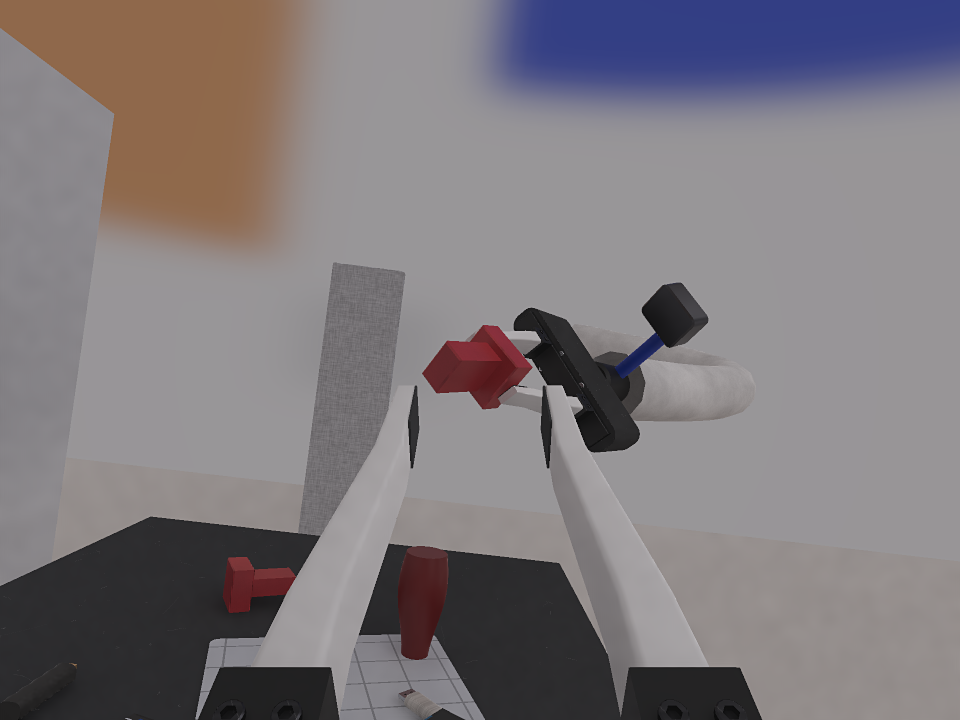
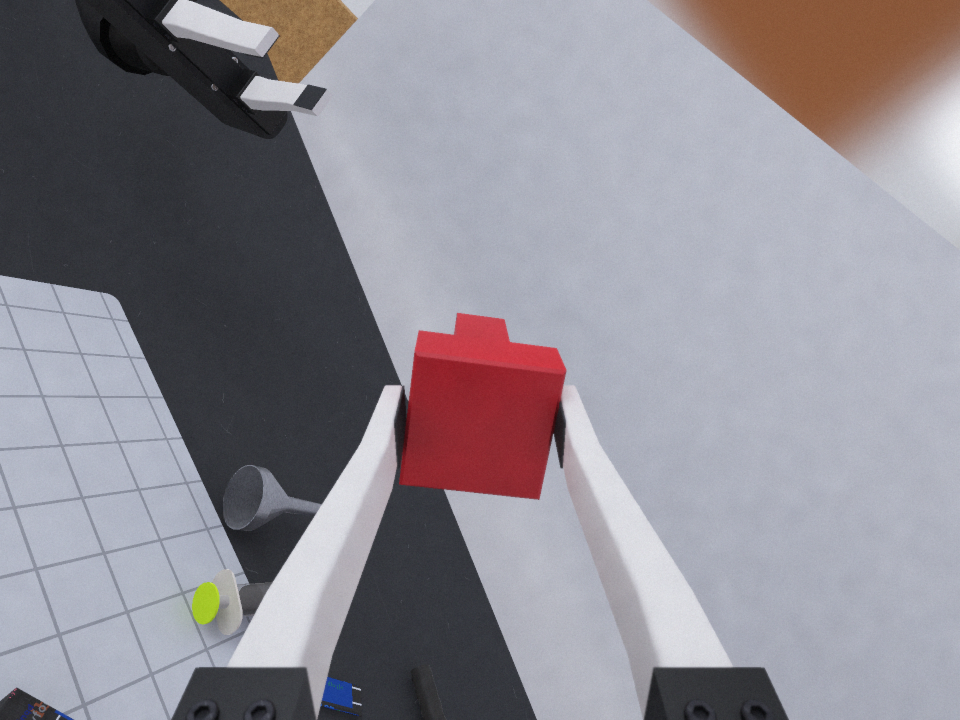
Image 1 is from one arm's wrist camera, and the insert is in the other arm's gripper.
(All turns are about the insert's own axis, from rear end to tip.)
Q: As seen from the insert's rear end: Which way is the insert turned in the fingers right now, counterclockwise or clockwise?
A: clockwise
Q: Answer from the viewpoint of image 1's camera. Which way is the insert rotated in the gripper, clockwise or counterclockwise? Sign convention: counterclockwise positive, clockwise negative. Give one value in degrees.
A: 8
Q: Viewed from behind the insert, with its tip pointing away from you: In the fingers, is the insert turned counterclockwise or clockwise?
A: clockwise
